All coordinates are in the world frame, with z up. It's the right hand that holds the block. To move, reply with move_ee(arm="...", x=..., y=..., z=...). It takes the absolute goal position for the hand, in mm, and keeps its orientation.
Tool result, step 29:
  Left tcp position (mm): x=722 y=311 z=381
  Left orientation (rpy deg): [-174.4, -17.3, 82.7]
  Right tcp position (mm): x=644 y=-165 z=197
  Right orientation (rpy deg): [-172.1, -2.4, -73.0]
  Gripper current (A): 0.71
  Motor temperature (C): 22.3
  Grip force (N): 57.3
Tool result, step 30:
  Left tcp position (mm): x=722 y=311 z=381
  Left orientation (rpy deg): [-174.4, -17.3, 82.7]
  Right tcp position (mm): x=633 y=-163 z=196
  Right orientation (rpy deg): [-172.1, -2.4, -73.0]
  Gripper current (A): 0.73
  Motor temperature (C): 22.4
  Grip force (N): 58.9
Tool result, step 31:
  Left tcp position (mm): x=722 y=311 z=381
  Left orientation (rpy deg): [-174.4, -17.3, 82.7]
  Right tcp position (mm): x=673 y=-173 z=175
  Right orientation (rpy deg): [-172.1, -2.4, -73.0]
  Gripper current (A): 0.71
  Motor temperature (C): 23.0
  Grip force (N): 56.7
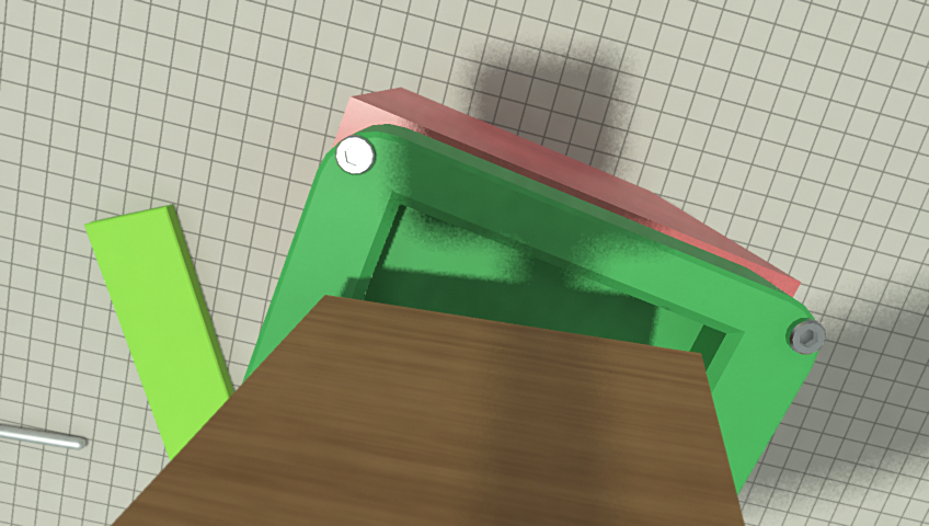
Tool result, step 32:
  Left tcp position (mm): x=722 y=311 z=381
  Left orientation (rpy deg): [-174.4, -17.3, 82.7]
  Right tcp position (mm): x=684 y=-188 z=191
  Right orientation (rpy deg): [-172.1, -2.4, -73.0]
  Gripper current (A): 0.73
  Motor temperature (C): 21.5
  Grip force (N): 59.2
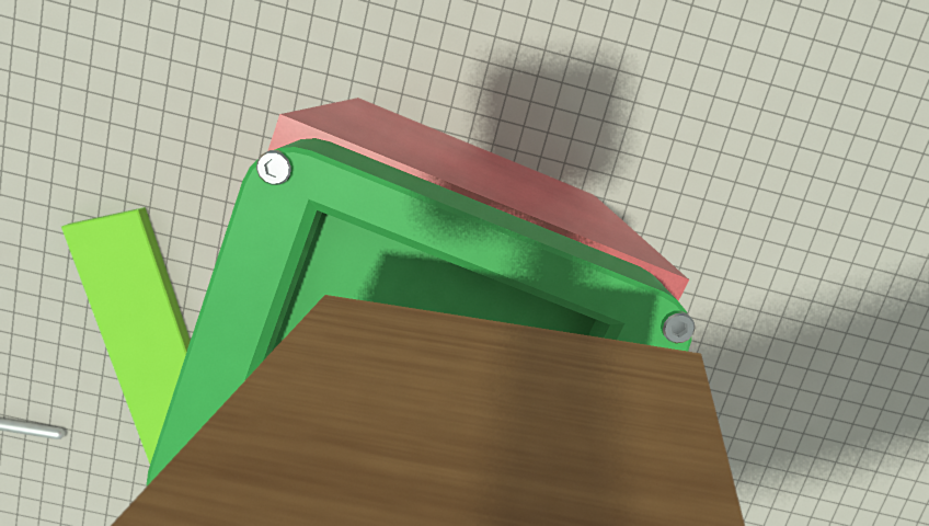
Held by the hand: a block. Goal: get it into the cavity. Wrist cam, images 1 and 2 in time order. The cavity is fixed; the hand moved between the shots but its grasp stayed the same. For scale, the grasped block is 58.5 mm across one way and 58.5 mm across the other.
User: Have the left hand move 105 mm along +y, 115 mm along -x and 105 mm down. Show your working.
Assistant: Now at x=722 y=311 z=381
Move by x=-115 y=105 z=-105
x: 722 - 115 = 607
y: 311 + 105 = 416
z: 381 - 105 = 276
So: move_ee(arm="left", x=607, y=416, z=276)
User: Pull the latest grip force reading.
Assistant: 59.2 N
